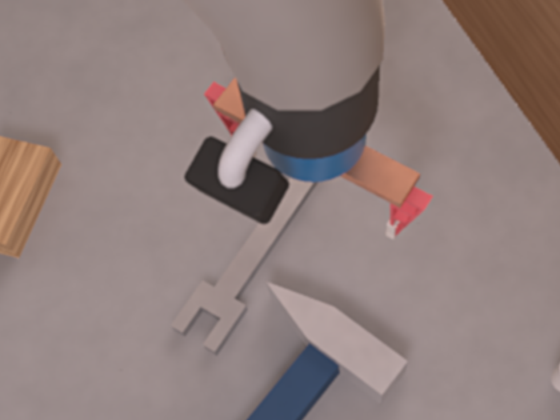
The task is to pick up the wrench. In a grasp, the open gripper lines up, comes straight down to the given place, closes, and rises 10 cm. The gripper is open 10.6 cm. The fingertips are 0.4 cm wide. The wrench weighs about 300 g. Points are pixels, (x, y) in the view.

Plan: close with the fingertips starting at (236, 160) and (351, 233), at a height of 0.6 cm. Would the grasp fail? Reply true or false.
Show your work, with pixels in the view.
Way in: clear.
The fingers overlap it by 0.4 cm from their tips.
Width at the pads: 1.6 cm
Once gripped, the pads press on it head-on.
Weight: about 300 g
Center of mass: (265, 236), 3.7 cm horizontally from the middle of where it's gripped
The pads can hold that.
Answer: false
